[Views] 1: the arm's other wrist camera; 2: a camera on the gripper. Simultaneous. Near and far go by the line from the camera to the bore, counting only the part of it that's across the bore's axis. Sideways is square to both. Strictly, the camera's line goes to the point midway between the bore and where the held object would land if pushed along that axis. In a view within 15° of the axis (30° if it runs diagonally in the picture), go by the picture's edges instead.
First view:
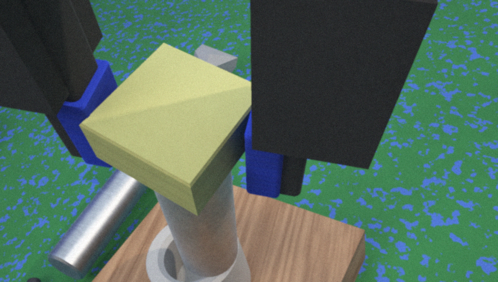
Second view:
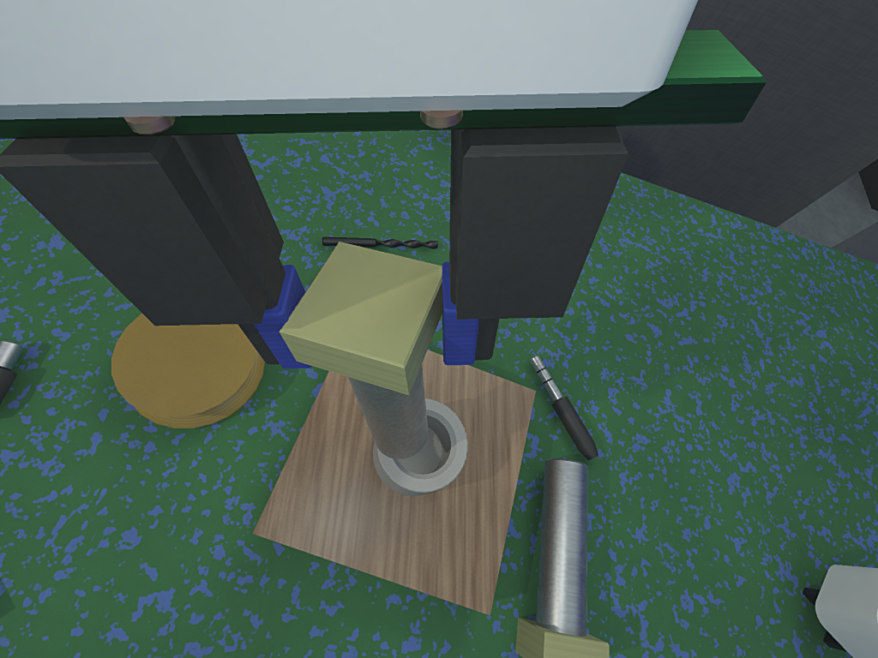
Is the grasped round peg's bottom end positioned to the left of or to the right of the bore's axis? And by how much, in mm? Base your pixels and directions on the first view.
right, 6.6 mm

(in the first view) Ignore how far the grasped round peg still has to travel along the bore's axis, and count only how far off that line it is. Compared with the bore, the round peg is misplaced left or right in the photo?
Right

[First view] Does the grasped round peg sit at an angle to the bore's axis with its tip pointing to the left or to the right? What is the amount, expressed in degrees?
left, 4 deg

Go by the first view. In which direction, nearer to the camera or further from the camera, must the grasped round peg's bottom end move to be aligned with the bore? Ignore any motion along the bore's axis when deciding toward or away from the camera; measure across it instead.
further

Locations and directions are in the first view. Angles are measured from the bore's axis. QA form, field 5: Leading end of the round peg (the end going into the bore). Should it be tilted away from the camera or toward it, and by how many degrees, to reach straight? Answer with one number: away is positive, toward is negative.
-15°
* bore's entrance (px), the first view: (191, 251)
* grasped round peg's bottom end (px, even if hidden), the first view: (209, 249)
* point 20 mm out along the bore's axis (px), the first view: (176, 222)
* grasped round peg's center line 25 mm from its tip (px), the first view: (203, 223)
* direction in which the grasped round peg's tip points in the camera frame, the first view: [0.01, 0.57, 0.82]
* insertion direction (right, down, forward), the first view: [0.19, 0.71, 0.68]
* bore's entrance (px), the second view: (423, 442)
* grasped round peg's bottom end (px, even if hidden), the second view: (401, 432)
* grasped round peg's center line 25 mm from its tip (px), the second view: (395, 408)
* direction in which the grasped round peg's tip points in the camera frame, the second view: [0.01, 0.57, 0.82]
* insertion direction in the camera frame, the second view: [-0.21, 0.42, 0.88]
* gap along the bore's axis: 7.0 mm
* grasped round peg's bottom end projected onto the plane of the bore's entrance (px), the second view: (399, 436)
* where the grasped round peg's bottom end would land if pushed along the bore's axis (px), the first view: (214, 259)

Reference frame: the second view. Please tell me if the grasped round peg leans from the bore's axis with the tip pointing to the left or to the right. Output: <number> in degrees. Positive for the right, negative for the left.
13

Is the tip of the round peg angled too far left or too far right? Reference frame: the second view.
Too far right
